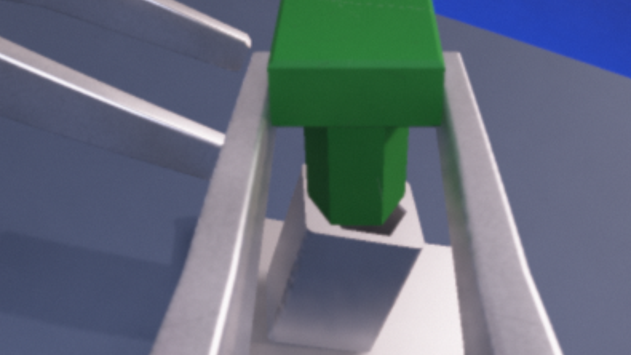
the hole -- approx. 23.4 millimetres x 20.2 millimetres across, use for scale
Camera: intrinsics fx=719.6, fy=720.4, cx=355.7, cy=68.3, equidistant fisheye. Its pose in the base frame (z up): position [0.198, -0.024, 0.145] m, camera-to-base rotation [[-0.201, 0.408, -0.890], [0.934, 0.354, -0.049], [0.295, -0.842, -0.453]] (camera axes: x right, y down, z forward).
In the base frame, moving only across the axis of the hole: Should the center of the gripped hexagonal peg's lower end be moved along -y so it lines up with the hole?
no
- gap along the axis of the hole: 13.7 mm
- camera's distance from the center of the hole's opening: 18.1 cm
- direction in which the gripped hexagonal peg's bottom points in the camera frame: [0.00, 0.84, 0.54]
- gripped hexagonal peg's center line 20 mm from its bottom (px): (356, 126)
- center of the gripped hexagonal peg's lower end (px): (356, 199)

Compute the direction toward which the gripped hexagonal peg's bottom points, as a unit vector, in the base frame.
[-0.13, 0.27, -0.95]

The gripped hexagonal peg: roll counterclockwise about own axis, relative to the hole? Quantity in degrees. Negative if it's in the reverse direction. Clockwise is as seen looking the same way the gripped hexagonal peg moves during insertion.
-5
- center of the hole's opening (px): (361, 204)

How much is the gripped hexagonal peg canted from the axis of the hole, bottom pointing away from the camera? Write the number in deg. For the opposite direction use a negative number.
8

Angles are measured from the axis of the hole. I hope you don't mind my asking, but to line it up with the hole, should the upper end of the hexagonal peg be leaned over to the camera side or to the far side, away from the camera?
Far side

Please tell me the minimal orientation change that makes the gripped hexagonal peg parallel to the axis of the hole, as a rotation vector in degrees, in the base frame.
[-16, -8, 0]
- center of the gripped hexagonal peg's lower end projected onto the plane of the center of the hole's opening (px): (338, 243)

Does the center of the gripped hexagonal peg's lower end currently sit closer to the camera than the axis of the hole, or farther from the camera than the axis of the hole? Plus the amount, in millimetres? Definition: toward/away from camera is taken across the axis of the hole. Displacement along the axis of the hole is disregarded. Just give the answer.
17.2 mm closer

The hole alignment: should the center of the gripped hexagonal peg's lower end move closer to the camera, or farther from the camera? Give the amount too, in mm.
17.2 mm farther

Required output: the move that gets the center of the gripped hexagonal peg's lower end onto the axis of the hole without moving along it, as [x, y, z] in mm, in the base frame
[-17.2, 2.1, 0.0]
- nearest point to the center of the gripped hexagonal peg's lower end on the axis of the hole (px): (378, 162)
